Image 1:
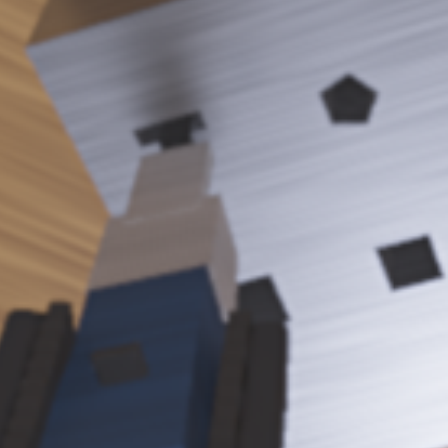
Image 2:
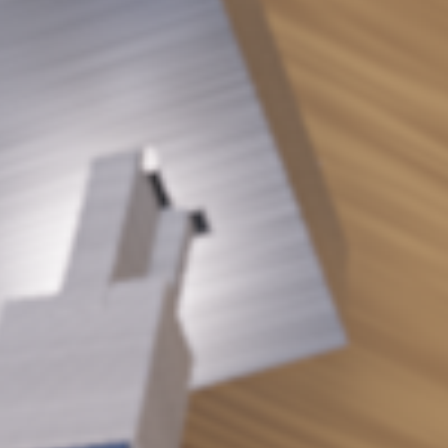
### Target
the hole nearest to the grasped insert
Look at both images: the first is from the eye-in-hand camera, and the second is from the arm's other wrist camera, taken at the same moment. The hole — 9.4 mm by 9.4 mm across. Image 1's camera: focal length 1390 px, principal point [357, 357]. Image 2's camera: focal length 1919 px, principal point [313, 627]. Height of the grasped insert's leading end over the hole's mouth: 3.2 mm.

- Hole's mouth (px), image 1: [180, 151]
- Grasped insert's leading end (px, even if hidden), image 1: [185, 179]
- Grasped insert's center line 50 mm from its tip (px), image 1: [148, 369]
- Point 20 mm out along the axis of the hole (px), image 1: [160, 235]
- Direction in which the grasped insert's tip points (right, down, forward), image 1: [-0.04, -0.48, 0.87]
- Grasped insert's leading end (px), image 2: [131, 194]
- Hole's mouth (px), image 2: [146, 202]
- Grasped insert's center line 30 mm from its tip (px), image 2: [79, 422]
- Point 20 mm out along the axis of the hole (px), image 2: [125, 312]
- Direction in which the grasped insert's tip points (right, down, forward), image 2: [0.07, -0.74, 0.67]
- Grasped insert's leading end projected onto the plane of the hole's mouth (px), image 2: [135, 178]
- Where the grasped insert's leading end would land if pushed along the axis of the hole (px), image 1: [188, 166]
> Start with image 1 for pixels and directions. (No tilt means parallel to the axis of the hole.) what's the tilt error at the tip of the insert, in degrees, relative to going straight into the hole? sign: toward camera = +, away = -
-10°
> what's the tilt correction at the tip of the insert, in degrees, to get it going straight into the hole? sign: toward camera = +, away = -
+10°
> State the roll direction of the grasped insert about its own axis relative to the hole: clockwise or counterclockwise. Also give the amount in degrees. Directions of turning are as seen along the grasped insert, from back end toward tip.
Clockwise, 6°
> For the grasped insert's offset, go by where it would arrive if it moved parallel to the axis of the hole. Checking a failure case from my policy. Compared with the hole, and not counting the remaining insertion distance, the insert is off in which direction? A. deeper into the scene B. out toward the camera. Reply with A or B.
A
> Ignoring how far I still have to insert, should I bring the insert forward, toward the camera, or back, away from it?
I should bring it forward.
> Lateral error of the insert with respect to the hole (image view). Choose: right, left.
Right
